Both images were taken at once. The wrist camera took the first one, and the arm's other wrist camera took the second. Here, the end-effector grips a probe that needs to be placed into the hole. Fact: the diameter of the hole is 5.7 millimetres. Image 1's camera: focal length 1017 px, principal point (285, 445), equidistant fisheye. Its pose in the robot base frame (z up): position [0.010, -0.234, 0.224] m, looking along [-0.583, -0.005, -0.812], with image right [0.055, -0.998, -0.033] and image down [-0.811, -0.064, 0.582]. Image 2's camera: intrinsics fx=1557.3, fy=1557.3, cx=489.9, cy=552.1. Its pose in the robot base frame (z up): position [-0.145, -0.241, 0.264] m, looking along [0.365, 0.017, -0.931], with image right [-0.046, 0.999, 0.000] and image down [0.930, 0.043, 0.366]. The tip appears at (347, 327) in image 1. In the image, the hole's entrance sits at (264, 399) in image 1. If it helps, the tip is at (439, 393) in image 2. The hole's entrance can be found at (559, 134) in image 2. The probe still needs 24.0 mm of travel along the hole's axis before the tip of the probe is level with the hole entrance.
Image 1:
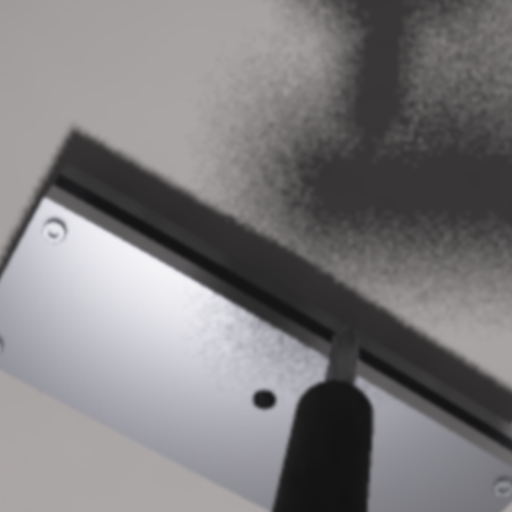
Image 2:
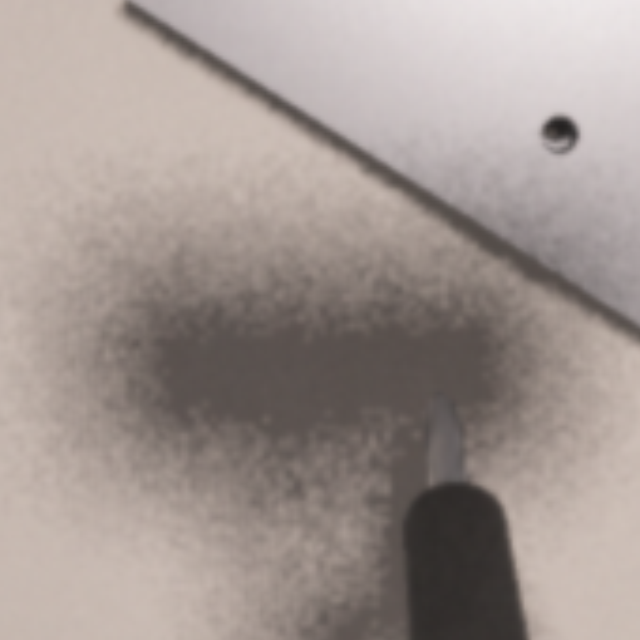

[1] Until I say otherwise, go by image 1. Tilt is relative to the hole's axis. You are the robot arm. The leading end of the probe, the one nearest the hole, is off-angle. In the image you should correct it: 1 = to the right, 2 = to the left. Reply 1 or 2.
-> 2
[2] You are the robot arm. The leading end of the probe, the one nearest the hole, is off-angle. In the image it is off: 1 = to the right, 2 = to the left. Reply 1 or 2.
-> 1
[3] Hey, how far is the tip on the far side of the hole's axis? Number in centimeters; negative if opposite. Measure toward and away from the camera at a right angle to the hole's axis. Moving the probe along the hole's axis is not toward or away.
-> -3.31
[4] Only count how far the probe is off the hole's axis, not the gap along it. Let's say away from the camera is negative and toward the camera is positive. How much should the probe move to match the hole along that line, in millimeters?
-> -33.1 mm
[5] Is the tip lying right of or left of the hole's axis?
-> right
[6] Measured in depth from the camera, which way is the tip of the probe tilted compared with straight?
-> Away from the camera
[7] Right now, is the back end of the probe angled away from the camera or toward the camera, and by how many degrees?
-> Toward the camera, 8 degrees
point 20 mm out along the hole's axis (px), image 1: (259, 450)
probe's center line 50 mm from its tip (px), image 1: (330, 445)
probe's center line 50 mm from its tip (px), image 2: (460, 571)
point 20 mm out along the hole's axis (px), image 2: (566, 151)
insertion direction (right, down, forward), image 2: [0.00, -0.37, 0.93]
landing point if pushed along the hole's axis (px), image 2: (444, 351)
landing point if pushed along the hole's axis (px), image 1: (345, 273)
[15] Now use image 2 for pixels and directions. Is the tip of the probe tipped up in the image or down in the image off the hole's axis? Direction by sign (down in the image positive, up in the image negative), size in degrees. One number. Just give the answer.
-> -8
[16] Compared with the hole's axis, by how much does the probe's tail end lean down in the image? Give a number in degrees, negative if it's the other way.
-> 8
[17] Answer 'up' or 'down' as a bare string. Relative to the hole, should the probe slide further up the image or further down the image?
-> up
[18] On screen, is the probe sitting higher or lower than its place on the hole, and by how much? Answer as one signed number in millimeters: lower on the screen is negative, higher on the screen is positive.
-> -32.9 mm
